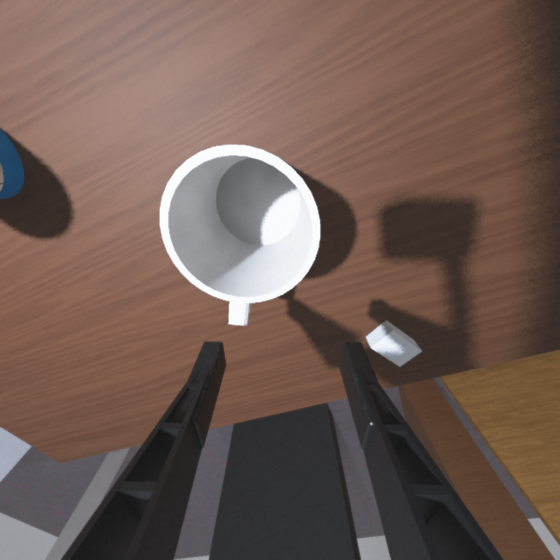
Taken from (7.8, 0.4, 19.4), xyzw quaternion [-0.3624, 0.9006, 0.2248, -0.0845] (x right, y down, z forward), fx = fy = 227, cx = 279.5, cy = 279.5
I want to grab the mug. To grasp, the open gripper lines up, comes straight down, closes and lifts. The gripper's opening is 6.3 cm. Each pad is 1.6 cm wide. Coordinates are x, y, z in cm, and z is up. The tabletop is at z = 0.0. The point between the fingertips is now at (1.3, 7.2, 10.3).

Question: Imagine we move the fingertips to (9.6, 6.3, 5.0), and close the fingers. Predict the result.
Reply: It's held firmly, and lifts cleanly.

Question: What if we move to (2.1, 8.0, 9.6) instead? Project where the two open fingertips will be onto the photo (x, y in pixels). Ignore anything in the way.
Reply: (206, 344) and (316, 344)

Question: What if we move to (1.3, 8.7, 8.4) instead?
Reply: (217, 344) and (315, 344)

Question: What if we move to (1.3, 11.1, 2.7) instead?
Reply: (217, 313) and (287, 313)

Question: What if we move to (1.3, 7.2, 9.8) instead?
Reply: (226, 347) and (338, 348)

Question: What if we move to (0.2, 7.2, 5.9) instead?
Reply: (250, 315) and (335, 316)

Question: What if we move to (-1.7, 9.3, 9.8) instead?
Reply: (243, 388) and (342, 389)

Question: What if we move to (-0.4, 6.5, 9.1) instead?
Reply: (258, 347) and (362, 347)

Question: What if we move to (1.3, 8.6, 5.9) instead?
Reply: (227, 318) and (312, 319)
